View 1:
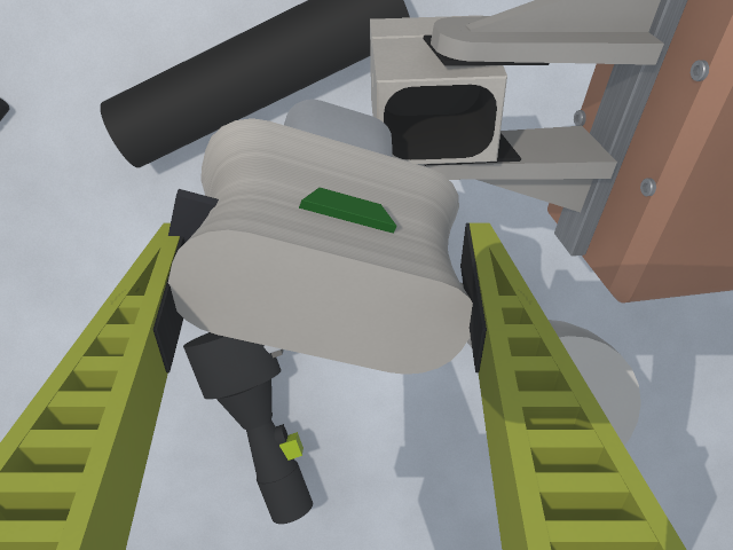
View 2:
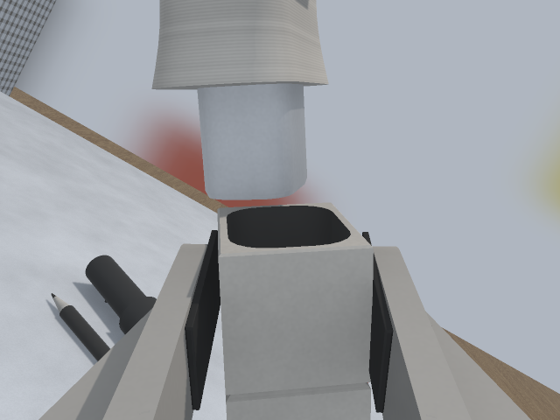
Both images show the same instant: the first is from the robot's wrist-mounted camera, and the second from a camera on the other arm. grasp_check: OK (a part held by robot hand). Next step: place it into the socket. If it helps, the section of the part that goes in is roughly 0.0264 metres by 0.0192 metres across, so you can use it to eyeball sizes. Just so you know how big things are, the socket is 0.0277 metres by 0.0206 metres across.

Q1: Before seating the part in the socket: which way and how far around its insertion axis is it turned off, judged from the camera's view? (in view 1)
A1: clockwise 20.2°
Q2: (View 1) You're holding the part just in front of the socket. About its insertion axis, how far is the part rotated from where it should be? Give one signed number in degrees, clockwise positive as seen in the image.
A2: +20.2°
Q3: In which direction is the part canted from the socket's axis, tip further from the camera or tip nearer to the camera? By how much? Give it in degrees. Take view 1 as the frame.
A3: nearer, 1.1 deg
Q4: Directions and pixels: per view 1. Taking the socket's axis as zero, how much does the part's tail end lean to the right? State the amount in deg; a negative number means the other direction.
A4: -2.4
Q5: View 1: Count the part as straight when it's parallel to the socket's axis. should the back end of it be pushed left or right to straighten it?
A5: right
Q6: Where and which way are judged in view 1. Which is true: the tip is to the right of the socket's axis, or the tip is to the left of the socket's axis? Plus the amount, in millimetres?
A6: left, 26 mm
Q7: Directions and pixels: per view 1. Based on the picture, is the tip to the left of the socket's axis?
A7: yes
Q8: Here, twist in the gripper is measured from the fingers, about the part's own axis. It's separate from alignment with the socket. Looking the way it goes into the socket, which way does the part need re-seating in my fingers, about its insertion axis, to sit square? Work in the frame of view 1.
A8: Counterclockwise
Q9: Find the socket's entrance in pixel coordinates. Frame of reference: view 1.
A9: [439, 123]
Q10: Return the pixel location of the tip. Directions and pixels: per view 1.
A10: [335, 139]
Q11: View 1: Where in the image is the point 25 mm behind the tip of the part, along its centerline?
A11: [331, 201]
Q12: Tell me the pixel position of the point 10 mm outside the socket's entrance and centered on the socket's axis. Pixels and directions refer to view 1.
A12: [444, 145]
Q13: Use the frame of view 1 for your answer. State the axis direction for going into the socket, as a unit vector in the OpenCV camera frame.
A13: [-0.04, -0.67, 0.74]
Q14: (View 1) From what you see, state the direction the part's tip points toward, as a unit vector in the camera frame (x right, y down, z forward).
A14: [0.00, -0.69, 0.72]
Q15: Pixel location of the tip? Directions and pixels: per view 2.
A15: [259, 189]
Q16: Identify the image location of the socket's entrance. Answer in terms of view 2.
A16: [284, 223]
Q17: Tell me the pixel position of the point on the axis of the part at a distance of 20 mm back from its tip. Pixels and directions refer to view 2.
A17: [253, 98]
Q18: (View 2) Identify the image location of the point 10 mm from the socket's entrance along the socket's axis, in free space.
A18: [283, 168]
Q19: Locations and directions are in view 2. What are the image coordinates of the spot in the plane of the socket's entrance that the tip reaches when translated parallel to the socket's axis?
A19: [259, 194]
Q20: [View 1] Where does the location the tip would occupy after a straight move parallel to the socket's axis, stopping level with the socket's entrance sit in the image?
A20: [335, 136]
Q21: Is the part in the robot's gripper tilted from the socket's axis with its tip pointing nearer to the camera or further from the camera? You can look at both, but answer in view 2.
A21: nearer
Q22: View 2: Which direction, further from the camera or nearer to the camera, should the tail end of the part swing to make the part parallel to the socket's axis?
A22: nearer
